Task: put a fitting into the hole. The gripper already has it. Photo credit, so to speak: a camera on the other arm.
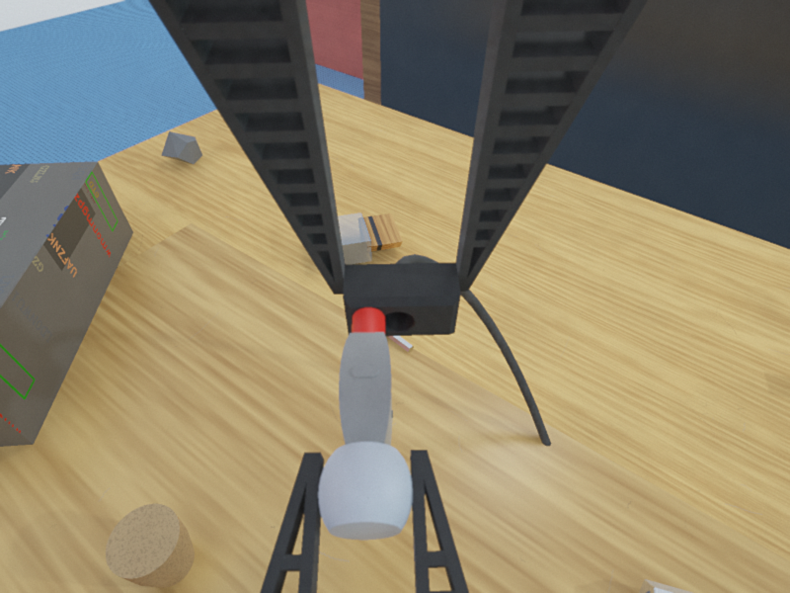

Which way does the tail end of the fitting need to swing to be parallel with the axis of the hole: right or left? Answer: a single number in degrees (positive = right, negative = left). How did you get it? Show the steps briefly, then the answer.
Tip at [368, 317]
50 mm back along its center line: [366, 480]
If it were straight, that would be at [366, 480]
The difference has a component of 0.0 px right
At about 4.11 px/mm, that's 0.0 / 4.11 = 0.0 mm
Its tail end leans asin(0.0 / 50) = 0° that way
=> 0
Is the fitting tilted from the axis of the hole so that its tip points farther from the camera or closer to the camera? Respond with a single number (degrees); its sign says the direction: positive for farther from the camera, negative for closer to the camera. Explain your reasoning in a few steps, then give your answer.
If it were straight, the fitting would be seen about 53° from end-on
It's seen about 53° from end-on
Its tail end leans 53 - 53 = 0°
=> 0
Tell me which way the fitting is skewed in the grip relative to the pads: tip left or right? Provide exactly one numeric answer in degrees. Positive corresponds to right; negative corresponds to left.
0
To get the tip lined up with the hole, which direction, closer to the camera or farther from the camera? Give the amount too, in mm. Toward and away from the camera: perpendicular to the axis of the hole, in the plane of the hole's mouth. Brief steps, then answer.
Tip at [368, 317], hole at [397, 322]
Gap along the axis ≈ 0.2 mm
Pushed straight in, it lands at [368, 316]
Its miss has a component of 6.3 px closer to the camera
Scale that way ≈ 1.91 px/mm
Offset = 6.3 / 1.91 = 3.3 mm
=> Farther, 3.3 mm
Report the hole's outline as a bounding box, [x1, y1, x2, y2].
[381, 312, 414, 332]
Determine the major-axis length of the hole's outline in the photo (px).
33 px
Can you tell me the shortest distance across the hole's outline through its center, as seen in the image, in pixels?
20 px
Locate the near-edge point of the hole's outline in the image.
[397, 312]
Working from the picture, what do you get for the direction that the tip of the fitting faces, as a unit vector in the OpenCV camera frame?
[-0.02, -0.78, 0.63]
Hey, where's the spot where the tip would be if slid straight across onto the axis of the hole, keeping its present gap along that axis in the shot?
[397, 323]
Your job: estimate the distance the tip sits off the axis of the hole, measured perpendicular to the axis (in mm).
9.6 mm
